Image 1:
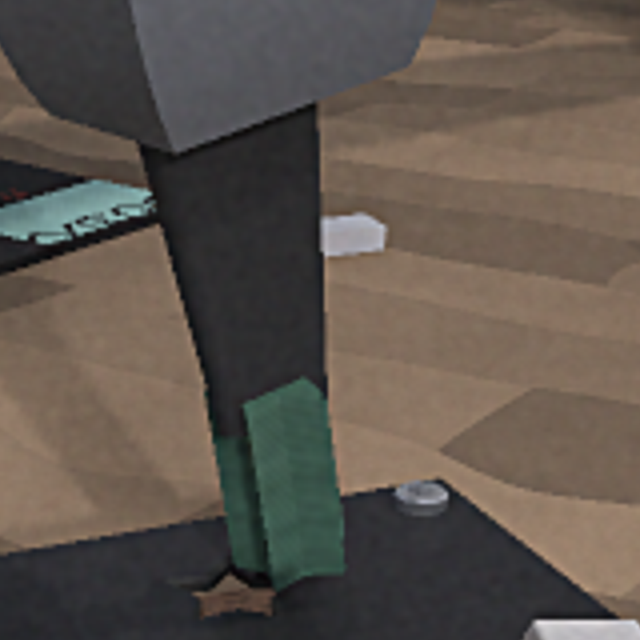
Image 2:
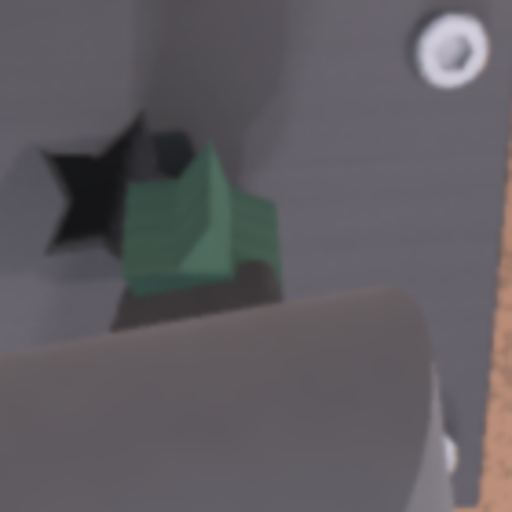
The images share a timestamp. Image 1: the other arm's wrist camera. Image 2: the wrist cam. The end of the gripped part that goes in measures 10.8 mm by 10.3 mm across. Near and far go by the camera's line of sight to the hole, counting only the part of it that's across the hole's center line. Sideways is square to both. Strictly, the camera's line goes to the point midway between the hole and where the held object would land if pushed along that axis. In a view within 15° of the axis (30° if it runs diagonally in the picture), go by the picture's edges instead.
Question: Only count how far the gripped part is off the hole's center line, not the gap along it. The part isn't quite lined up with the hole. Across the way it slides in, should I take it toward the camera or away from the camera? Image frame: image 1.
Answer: toward
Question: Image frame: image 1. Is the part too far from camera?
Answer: Yes
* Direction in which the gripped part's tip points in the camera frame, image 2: [0.00, -0.58, 0.81]
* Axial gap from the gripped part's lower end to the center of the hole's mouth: 2 mm
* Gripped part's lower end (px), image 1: x=295, y=560
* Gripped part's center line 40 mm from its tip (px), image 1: x=229, y=128
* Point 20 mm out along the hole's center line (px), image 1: x=237, y=383
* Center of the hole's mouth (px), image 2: x=116, y=198
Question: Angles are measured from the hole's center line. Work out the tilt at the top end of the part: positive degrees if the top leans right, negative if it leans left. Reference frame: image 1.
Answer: -9°
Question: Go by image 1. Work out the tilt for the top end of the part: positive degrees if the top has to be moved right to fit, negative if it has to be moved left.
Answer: +9°
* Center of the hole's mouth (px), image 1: x=234, y=588
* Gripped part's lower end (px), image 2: x=199, y=214
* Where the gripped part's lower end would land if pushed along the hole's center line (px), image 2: x=194, y=203
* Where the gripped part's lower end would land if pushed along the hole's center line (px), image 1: x=295, y=581
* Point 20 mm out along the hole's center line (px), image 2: x=160, y=305
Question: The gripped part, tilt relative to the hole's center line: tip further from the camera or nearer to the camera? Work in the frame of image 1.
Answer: Further
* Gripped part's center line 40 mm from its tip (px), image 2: x=198, y=459
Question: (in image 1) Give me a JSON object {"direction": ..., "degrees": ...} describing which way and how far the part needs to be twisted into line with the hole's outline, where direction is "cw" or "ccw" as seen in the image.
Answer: {"direction": "cw", "degrees": 11}
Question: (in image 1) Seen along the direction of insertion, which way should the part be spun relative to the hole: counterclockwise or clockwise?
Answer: It should be spun clockwise.
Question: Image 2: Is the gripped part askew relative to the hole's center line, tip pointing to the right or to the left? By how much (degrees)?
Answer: Right, 9°
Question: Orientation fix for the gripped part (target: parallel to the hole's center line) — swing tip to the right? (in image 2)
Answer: No
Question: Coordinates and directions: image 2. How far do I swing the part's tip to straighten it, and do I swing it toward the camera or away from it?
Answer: 4°, toward the camera
